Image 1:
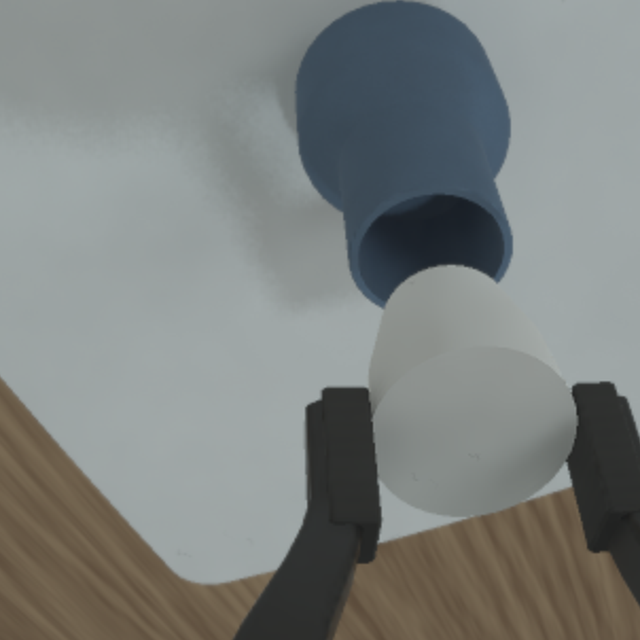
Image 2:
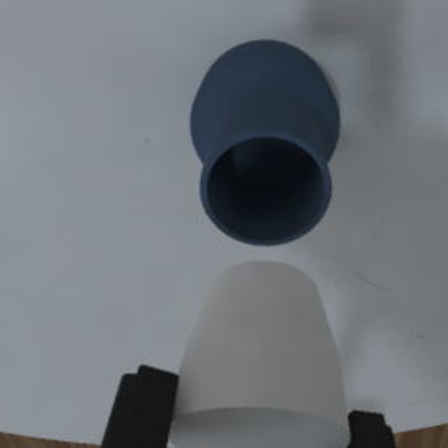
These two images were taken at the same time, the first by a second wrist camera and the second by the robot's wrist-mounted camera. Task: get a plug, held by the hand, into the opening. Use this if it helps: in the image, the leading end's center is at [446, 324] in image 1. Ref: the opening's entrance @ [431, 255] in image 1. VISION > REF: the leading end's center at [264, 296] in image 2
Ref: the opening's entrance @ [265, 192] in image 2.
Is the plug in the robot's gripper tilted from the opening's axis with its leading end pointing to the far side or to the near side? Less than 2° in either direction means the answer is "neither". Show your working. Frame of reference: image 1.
If it were straight, the plug would be seen about 43° from end-on
It's seen about 31° from end-on
Its rear end leans 43 - 31 = 12° to the near side, so its leading end points to the far side
So: Far side
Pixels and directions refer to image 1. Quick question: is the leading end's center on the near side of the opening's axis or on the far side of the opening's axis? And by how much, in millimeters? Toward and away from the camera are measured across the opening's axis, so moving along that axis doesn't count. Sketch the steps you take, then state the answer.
Image 1: leading end at [446, 324], opening at [431, 255]
Image 2: leading end at [264, 296], opening at [265, 192]
Let g be the gap along the axis, d the offset away from image 1's camera, and s the offset to the right in image 1
s ≈ 0.0 mm
In image 1 it looks 12.1 mm out along the axis: 0.62 g + 0.78 d = 12.1
In image 2 it looks 21.9 mm out along the axis: 0.47 g - 0.88 d - 0.05 s = 21.9
Solving: g = 30.4 mm, d = -8.7 mm
So: Near side, 8.7 mm
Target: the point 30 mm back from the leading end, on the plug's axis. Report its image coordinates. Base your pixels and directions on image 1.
[471, 426]
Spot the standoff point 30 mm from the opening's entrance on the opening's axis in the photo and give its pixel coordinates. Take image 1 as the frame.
[453, 358]
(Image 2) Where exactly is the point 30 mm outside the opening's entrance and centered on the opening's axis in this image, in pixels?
[266, 263]
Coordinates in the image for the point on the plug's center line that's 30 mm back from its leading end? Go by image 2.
[258, 429]
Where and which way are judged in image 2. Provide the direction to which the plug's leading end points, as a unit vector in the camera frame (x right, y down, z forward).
[0.04, -0.53, 0.85]
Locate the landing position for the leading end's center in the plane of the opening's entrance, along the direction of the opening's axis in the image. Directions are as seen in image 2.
[264, 221]
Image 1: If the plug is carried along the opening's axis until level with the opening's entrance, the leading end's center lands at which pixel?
[424, 222]
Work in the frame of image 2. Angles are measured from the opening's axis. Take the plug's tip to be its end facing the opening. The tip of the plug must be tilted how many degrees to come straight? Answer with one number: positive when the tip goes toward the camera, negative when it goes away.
-12°
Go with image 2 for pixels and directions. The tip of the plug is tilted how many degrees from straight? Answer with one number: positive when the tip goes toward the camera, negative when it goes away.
+12°
